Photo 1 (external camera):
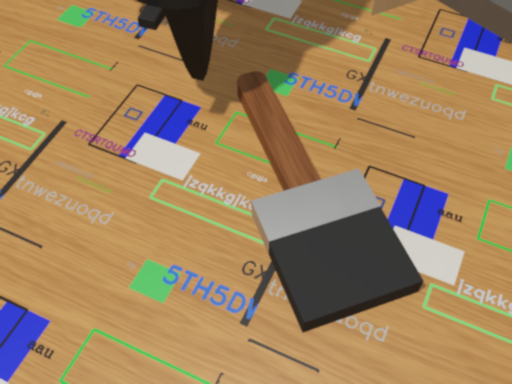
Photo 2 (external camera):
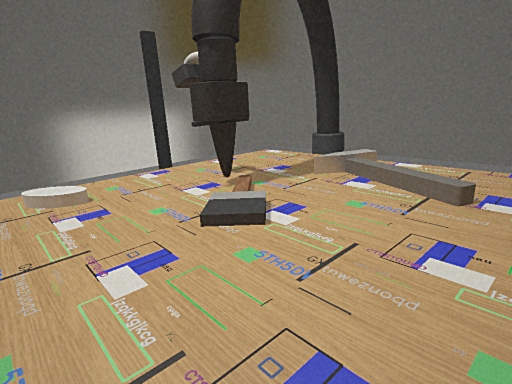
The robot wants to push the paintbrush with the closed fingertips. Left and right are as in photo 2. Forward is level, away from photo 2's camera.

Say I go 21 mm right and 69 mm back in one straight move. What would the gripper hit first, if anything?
The paintbrush
